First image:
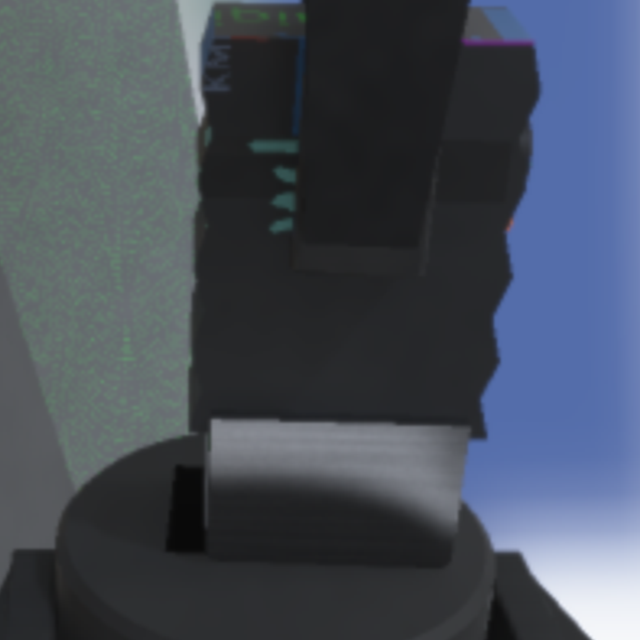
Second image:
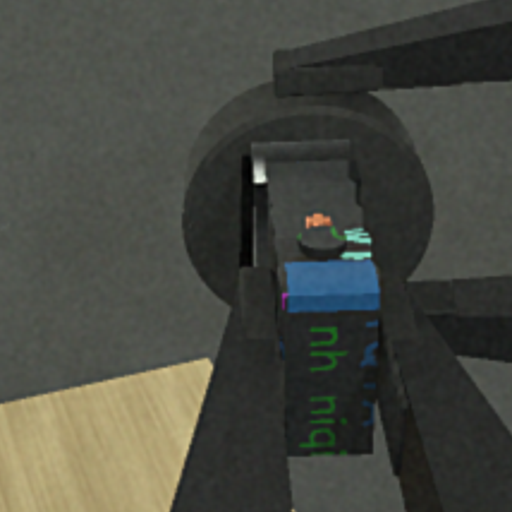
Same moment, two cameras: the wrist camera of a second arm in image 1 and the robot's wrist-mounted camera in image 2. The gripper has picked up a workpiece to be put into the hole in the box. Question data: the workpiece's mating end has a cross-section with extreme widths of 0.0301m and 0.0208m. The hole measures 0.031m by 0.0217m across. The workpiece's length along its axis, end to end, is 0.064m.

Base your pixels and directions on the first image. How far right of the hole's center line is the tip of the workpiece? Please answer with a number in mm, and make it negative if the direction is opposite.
4

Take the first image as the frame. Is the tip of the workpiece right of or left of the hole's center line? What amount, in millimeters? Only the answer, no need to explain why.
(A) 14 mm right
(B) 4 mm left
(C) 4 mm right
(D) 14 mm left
C

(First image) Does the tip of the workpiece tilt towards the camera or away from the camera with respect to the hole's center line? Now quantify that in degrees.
0 deg

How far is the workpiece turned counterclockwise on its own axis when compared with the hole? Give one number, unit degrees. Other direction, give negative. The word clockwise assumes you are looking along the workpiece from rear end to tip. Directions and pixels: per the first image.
3

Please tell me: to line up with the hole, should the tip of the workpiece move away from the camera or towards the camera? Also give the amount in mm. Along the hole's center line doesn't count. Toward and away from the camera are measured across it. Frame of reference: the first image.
Away, 2 mm

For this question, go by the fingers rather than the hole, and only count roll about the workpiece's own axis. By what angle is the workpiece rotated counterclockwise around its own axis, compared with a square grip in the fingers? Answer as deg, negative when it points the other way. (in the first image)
3

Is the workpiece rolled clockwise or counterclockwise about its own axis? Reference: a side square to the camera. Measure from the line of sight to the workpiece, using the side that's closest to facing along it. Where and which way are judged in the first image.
Counterclockwise

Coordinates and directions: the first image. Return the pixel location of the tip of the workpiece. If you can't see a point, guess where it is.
(321, 521)

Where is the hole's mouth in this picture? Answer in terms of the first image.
(287, 512)

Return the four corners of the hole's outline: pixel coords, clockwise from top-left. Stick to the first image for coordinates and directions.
(174, 464), (399, 475), (413, 565), (164, 552)

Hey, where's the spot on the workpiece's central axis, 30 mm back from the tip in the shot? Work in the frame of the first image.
(339, 311)

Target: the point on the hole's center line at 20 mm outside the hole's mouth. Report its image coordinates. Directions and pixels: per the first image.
(296, 377)

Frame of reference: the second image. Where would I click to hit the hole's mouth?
(289, 218)

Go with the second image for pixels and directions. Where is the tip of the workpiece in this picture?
(299, 201)

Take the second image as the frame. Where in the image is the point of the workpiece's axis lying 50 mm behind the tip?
(321, 329)

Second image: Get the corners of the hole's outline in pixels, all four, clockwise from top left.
(241, 154), (342, 154), (333, 277), (239, 277)

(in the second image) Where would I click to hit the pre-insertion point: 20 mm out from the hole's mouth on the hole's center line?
(295, 264)

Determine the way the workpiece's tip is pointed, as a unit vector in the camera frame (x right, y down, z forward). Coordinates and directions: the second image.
[0.02, -0.46, 0.89]

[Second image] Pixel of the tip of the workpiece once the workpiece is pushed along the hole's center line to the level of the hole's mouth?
(299, 200)

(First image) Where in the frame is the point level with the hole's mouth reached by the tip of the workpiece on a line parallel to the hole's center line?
(320, 522)

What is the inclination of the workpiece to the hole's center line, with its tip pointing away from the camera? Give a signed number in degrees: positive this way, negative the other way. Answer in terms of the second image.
0

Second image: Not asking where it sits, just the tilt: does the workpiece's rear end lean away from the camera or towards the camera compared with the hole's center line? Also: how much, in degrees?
0 deg
